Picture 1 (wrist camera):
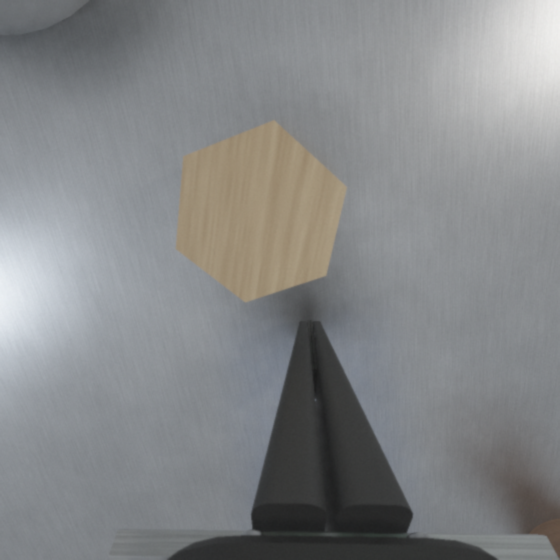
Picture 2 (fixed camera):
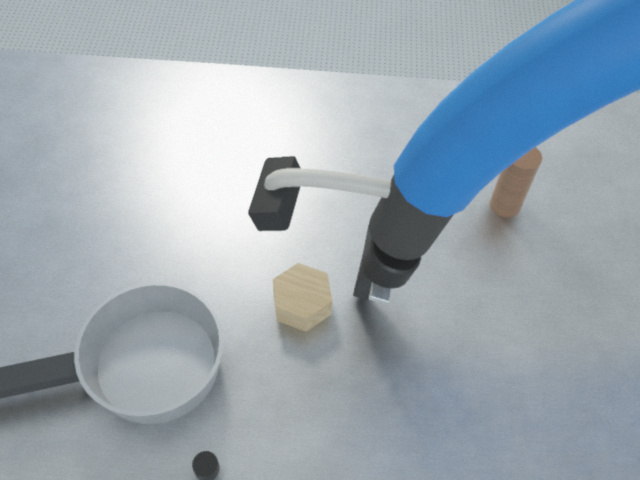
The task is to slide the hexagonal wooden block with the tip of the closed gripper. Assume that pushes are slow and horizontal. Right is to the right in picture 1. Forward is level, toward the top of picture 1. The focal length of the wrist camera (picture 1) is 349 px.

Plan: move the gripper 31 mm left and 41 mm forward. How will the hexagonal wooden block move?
It slides, and turns clockwise by about 30° (seen from above).

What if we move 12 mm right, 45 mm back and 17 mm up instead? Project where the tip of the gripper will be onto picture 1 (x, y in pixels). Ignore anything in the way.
(336, 444)
